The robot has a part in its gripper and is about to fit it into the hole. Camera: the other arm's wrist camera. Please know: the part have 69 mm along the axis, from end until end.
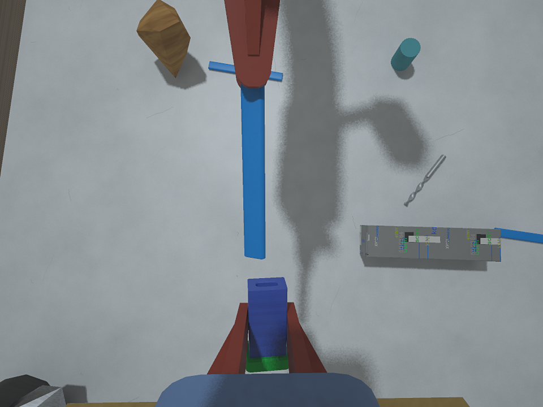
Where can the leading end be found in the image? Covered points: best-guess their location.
(254, 256)
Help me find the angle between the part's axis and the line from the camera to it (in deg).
67
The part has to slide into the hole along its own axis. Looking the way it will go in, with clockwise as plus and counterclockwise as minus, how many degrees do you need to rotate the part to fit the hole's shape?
-29°
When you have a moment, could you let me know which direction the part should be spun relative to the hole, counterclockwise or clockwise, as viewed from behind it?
Counterclockwise
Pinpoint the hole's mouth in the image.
(266, 283)
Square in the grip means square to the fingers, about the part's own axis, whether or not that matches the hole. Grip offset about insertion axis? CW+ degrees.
+29°
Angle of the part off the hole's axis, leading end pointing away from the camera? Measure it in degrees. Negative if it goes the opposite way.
-1
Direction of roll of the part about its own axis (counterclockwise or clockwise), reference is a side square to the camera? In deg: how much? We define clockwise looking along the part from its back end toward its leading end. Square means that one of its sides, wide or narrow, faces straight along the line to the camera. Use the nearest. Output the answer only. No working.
26° clockwise
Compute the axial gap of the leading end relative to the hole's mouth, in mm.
11.7
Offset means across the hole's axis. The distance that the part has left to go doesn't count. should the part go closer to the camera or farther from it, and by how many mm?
farther from the camera, 3.1 mm
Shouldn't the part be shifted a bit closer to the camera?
No
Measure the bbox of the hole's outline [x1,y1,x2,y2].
[255, 281, 277, 286]
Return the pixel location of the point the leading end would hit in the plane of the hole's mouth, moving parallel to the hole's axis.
(255, 288)
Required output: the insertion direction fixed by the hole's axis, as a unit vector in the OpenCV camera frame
[0.00, 0.97, 0.24]
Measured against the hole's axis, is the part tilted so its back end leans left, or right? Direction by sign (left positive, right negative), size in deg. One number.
0
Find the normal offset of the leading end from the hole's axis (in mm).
5.1
